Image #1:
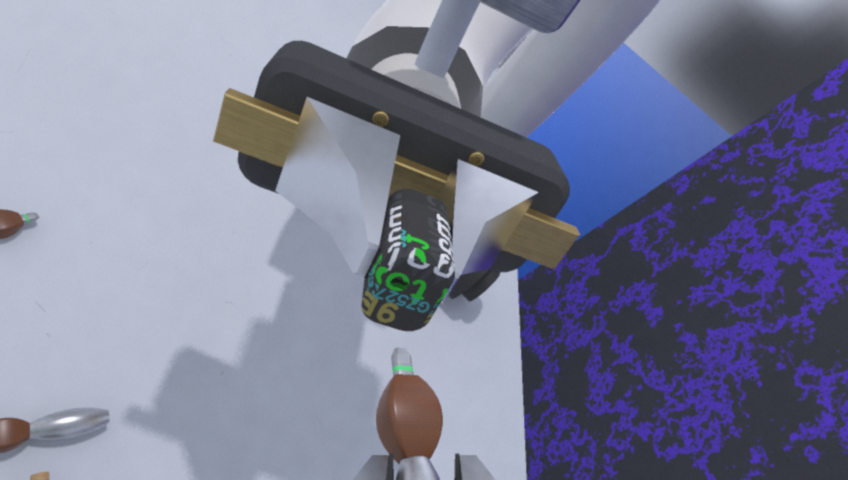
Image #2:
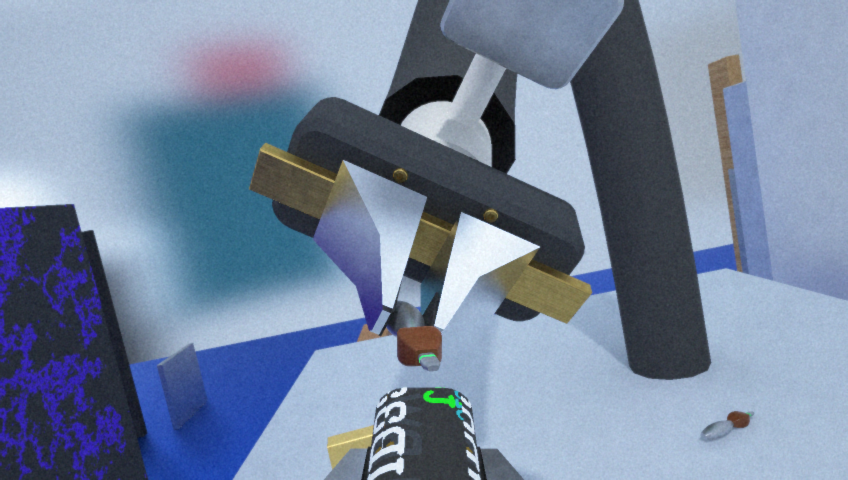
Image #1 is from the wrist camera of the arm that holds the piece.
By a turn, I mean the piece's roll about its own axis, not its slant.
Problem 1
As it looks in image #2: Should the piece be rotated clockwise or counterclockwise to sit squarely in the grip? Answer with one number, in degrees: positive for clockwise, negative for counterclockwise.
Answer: 24
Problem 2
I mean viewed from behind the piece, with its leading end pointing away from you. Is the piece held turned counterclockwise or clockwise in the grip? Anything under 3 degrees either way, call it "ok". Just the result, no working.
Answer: clockwise
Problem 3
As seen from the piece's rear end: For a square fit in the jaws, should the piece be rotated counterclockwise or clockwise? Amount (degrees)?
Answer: counterclockwise, 24 degrees
